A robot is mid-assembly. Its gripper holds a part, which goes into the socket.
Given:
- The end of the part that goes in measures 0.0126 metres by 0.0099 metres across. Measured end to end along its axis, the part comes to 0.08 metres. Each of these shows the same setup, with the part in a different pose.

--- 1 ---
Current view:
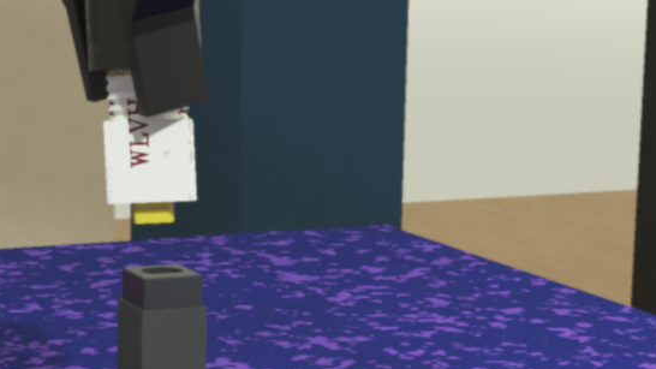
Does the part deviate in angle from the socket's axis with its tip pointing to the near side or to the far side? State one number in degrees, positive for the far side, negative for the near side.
-9
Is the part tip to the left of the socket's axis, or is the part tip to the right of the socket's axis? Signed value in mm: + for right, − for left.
-2.8
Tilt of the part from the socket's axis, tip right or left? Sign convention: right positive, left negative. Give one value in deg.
+3
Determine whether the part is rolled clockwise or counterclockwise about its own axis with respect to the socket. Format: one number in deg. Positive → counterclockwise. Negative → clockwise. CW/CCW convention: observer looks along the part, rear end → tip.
-27

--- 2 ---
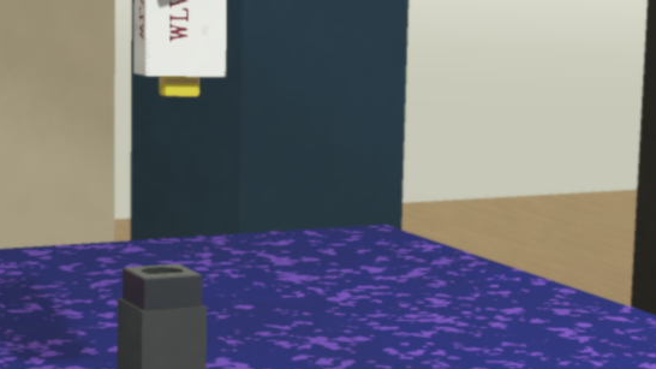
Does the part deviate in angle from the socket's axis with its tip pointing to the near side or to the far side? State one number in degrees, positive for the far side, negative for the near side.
-4
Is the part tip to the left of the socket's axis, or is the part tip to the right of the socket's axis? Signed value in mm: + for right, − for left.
+4.8
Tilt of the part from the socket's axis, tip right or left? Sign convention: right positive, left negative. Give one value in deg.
0
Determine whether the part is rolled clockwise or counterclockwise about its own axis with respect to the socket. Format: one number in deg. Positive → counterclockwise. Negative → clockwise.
-9

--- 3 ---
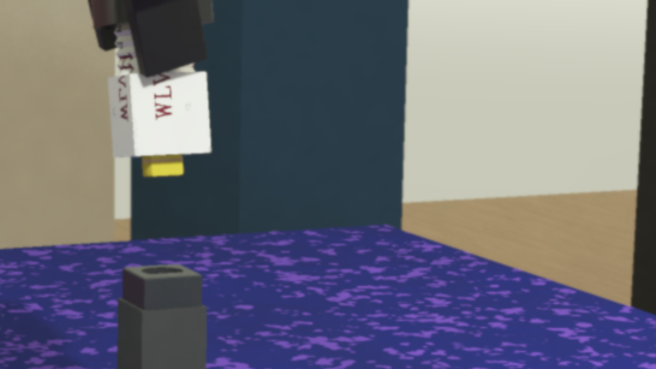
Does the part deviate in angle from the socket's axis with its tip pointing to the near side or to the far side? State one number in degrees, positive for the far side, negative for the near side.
-9
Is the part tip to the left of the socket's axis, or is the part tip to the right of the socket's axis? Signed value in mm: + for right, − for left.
+0.1
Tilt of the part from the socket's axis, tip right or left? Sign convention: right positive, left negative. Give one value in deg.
+4
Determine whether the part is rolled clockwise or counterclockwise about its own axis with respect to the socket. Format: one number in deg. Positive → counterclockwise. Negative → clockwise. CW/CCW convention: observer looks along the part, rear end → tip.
+2

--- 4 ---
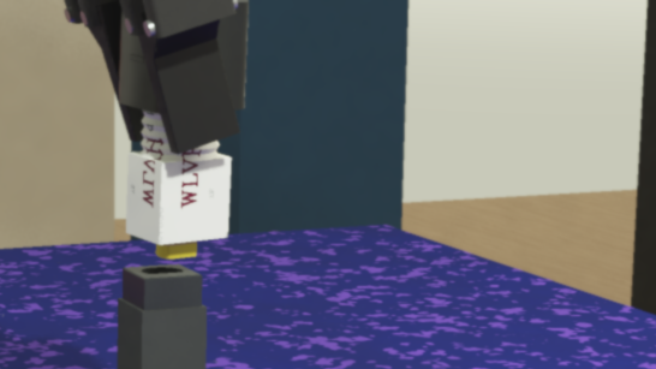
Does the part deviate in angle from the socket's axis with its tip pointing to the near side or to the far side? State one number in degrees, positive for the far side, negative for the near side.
+2
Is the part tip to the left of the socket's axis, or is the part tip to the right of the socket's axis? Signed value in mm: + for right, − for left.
+4.3
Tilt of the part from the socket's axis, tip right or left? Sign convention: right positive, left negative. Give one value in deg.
-1
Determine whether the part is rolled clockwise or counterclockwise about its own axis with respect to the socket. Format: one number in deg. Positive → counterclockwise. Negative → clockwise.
+13

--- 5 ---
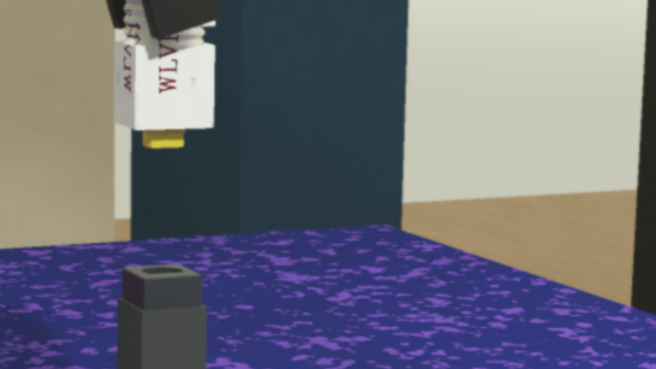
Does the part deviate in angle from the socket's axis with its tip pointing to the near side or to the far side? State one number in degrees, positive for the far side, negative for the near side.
0
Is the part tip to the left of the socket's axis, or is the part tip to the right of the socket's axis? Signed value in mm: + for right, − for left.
0.0
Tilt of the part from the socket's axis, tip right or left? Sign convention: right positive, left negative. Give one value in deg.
0
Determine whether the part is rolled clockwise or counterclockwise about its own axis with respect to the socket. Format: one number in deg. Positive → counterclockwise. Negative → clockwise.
0

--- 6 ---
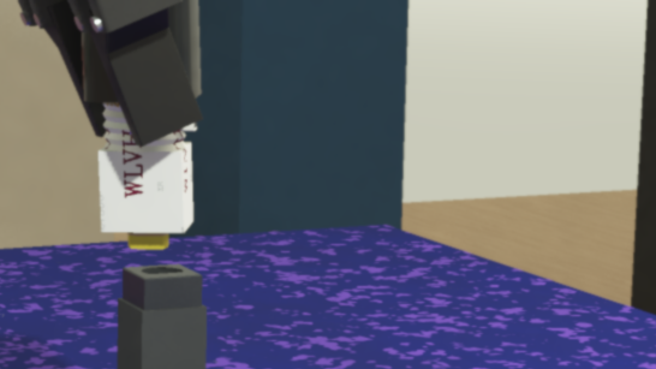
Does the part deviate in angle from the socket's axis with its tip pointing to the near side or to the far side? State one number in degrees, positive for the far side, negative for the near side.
+1
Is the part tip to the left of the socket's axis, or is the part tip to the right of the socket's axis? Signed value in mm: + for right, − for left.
-4.3
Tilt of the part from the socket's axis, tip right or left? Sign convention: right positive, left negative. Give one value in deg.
+2
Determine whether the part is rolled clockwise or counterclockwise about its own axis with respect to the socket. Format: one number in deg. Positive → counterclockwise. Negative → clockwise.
-31

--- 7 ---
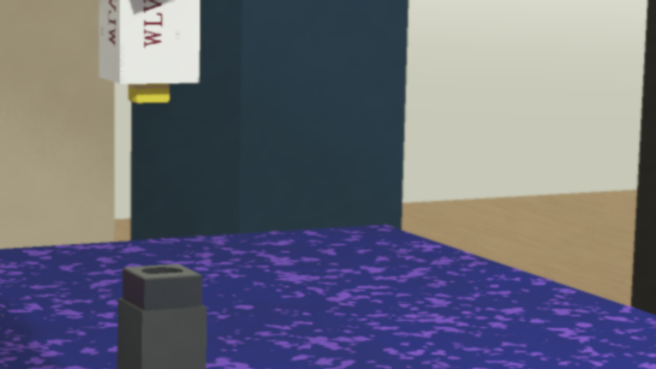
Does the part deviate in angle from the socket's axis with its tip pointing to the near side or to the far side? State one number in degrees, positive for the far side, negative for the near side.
0
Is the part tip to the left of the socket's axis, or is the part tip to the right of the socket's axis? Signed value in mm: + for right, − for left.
-4.6
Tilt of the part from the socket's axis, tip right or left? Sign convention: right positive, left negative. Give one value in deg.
0
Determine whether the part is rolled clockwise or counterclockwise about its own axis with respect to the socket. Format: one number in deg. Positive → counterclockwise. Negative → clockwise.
0

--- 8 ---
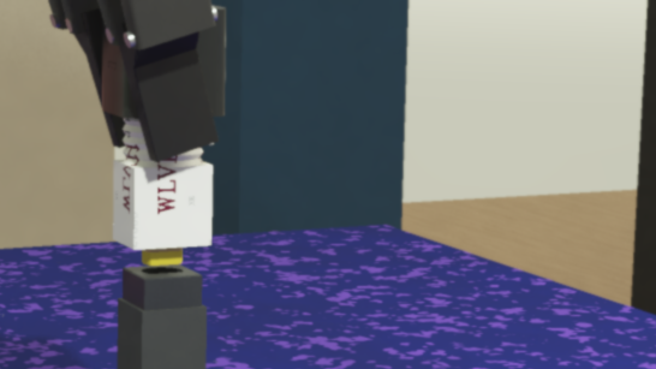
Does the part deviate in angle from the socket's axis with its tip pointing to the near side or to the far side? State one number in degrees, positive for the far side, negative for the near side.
0
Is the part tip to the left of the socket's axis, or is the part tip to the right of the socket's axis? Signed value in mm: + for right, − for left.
-0.1
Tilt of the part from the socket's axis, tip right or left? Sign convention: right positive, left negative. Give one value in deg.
0
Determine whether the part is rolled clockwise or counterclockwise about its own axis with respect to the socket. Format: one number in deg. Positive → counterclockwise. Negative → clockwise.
0
